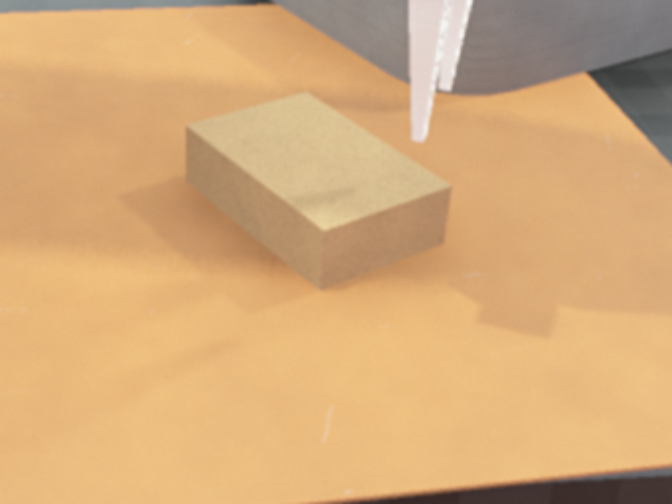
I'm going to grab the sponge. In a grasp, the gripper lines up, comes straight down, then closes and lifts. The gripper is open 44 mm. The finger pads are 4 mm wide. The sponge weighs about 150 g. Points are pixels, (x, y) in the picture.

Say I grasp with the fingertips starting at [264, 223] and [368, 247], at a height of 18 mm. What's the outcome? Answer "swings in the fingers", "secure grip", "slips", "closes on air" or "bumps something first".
slips
